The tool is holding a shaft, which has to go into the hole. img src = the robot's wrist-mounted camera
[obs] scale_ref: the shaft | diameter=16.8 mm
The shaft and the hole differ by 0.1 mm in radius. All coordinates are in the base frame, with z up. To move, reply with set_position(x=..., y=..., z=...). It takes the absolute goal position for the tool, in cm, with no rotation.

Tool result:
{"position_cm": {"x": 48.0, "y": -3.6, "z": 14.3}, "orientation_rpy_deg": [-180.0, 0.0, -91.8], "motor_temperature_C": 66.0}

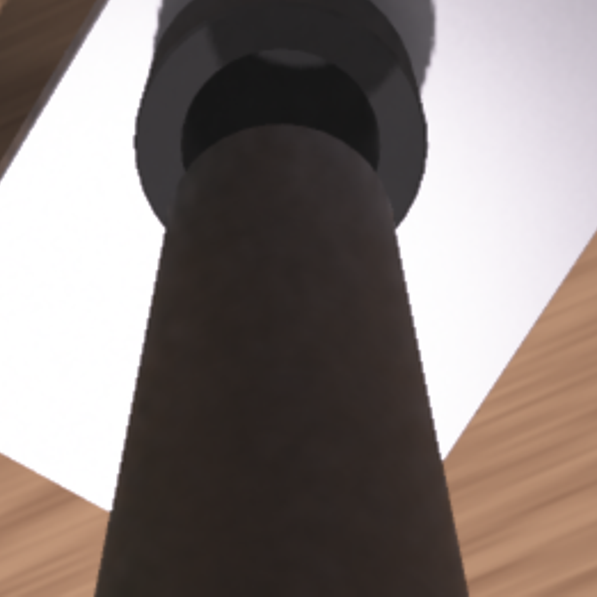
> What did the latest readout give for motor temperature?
66.0 C

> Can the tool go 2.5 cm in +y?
set_position(x=48.0, y=-1.1, z=14.3)
